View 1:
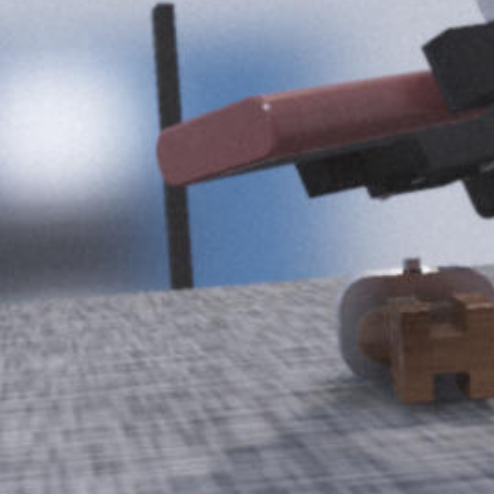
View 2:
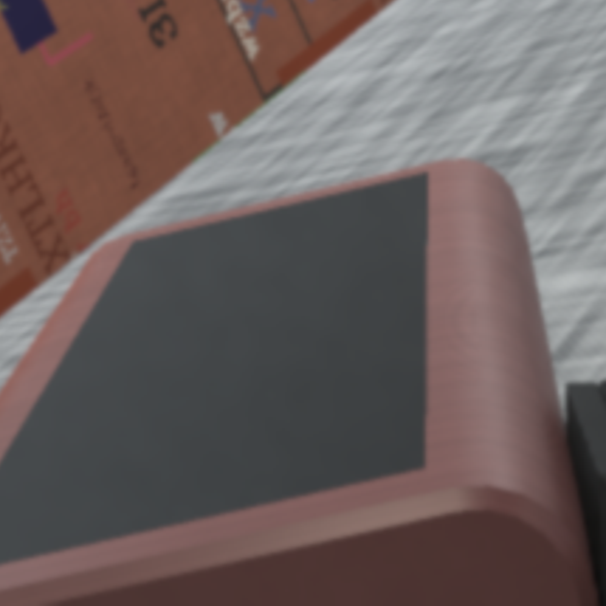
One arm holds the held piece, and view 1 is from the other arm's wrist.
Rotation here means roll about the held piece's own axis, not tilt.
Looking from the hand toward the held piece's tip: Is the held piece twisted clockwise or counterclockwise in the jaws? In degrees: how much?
Counterclockwise, 12°

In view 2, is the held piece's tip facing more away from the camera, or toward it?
Away

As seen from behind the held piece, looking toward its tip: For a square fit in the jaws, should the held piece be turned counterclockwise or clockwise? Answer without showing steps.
Clockwise
